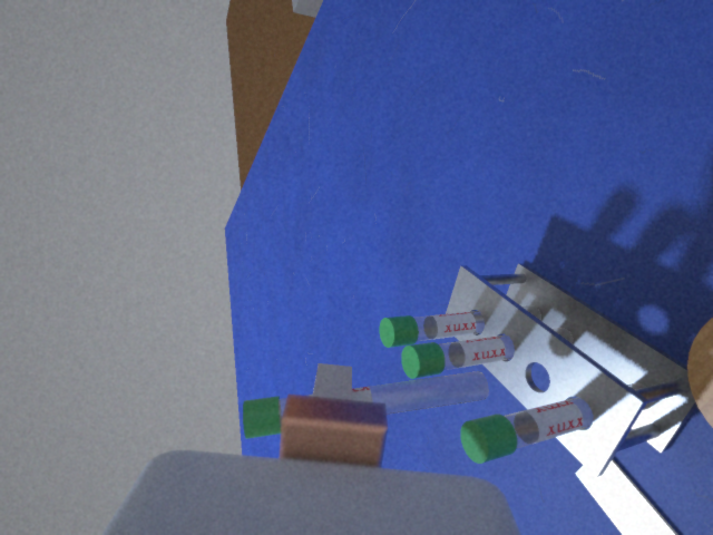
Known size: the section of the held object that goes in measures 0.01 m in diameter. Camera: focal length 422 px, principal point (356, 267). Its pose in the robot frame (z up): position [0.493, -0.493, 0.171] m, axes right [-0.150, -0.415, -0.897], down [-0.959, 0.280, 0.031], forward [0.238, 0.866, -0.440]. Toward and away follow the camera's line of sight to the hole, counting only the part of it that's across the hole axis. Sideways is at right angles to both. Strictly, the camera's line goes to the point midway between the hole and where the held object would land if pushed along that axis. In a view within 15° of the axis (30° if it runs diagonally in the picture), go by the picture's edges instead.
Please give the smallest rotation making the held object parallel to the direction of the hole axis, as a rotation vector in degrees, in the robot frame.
[18, -1, 0]

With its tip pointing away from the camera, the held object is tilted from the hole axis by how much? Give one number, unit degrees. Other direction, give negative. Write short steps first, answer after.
If it were straight, the held object would be seen about 50° from end-on
It's seen about 68° from end-on
Its rear end leans 68 - 50 = 18° further from the camera, so its tip points nearer to the camera
Final answer: -18

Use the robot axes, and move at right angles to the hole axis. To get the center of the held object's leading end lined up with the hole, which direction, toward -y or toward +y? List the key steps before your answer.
Move toward the bottom of the picture ≈ 1.1 mm, along [-1.00, -0.09, 0.00]
Move further from the camera ≈ -1.5 mm, along [-0.09, 1.00, 0.00]
y: 1.1 × -0.09 + -1.5 × 1.0 = -1.6 mm
Final answer: -y

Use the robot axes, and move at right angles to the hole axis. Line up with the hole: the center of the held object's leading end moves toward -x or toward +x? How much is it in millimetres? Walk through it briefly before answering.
Move toward the bottom of the picture ≈ 1.1 mm, along [-1.00, -0.09, 0.00]
Move further from the camera ≈ -1.5 mm, along [-0.09, 1.00, 0.00]
x: 1.1 × -1.0 + -1.5 × -0.09 = -1.0 mm
Final answer: -x, 1.0 mm

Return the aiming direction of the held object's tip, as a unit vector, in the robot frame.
[-0.02, -0.31, -0.95]

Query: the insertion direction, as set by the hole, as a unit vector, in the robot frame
[0.00, 0.00, -1.00]

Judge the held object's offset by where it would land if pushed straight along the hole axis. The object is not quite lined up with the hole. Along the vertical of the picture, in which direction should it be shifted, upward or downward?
Downward

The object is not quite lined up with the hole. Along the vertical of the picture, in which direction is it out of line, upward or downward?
Upward

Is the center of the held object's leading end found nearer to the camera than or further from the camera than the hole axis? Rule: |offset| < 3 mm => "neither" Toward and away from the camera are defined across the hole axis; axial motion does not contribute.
neither

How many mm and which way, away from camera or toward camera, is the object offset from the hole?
1.5 mm away from the camera.

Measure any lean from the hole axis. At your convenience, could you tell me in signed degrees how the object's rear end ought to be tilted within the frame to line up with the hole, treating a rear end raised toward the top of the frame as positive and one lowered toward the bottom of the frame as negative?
-3°

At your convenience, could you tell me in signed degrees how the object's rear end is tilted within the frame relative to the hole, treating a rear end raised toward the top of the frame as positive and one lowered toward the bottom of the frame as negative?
+3°
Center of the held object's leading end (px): (483, 385)
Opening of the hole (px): (537, 377)
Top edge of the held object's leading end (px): (480, 372)
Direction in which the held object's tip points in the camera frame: [0.99, -0.10, 0.14]
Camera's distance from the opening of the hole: 17.9 cm
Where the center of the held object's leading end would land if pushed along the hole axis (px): (533, 375)
